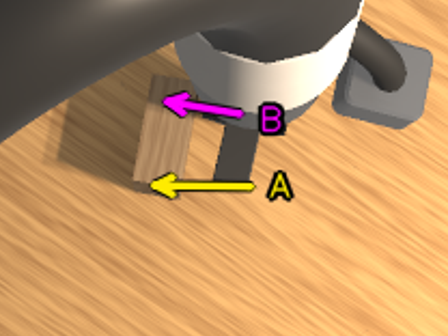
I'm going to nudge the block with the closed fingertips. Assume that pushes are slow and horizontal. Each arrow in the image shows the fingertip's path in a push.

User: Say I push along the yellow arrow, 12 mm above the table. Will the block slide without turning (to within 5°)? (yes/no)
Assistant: no
